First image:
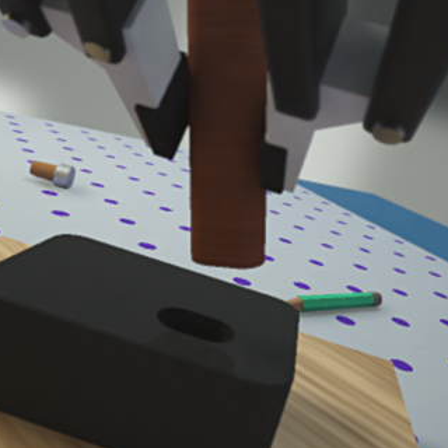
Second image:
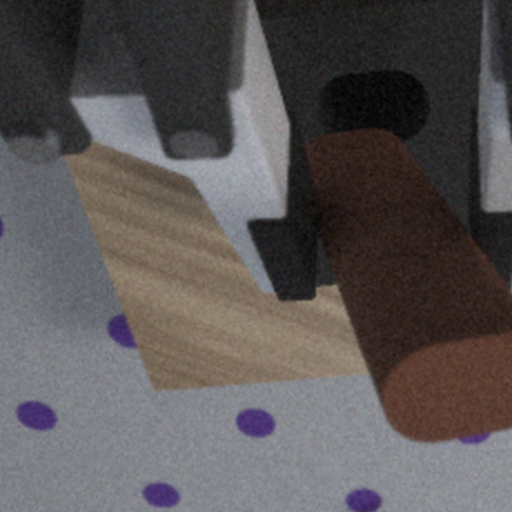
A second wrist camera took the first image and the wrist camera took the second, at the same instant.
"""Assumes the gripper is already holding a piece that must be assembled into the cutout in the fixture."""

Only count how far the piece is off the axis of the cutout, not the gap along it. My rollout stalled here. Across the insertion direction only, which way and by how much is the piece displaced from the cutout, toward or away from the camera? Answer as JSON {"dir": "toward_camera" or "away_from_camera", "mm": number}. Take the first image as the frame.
{"dir": "away_from_camera", "mm": 1.7}
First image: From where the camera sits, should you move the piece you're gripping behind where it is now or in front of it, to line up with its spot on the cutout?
In front
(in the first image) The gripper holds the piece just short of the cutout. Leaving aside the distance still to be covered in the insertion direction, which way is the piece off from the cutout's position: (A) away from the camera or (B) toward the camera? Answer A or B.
A
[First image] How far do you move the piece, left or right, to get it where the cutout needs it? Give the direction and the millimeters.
3.1 mm left
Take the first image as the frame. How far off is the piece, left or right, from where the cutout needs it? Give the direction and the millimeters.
3.1 mm right
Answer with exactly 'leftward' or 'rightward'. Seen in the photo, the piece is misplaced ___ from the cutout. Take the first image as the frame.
rightward
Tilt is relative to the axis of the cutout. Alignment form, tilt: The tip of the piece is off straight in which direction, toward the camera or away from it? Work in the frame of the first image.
The tip is off straight by 4° away from the camera.
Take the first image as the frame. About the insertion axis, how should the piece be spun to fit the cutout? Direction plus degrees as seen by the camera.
CCW 4°
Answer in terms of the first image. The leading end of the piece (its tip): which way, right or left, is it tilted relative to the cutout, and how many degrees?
Right, 15°
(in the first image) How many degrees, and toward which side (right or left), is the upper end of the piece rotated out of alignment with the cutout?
15° to the left
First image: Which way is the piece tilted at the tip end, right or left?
Right
